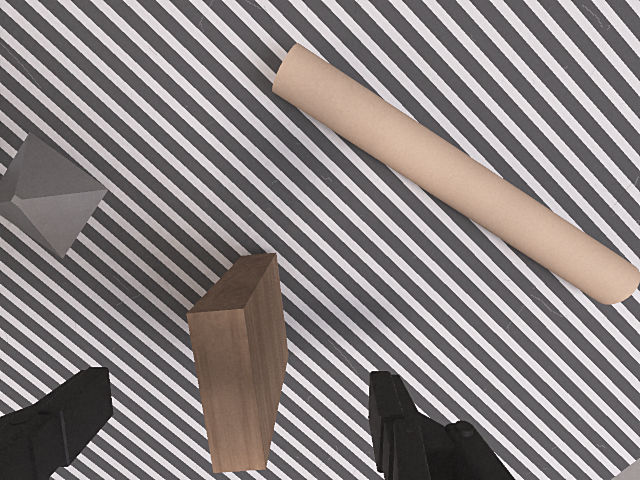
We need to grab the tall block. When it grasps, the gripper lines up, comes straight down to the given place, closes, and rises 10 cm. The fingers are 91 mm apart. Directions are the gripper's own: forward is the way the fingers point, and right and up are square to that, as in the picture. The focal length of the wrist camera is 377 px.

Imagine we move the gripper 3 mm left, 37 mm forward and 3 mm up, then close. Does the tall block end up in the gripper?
Yes.

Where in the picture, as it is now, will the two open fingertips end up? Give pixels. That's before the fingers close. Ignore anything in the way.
(149, 338) and (352, 341)
